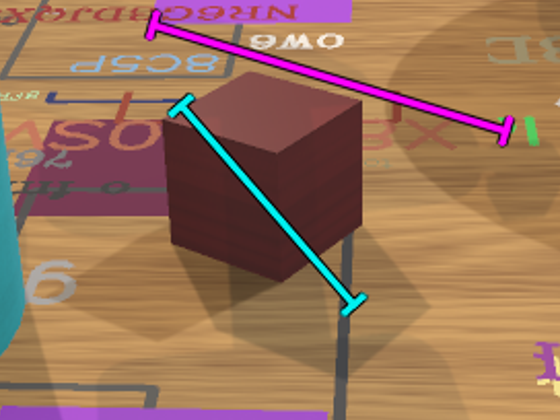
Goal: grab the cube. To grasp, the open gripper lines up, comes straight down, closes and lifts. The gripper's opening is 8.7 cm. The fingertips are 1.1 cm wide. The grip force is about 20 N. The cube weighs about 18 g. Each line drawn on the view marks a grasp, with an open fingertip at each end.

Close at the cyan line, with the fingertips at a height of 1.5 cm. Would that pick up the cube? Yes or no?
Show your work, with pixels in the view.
Open fingertips: [181, 105] and [353, 304]
Way in: clear.
The fingers overlap it by 1.2 cm from their tips.
Width at the pads: 3.2 cm
Once gripped, the pads press on it about 15° from head-on.
Weight: about 18 g
Center of mass: [264, 173], 0.6 cm horizontally from the middle of where it's gripped
The pads can hold that.
Answer: Yes
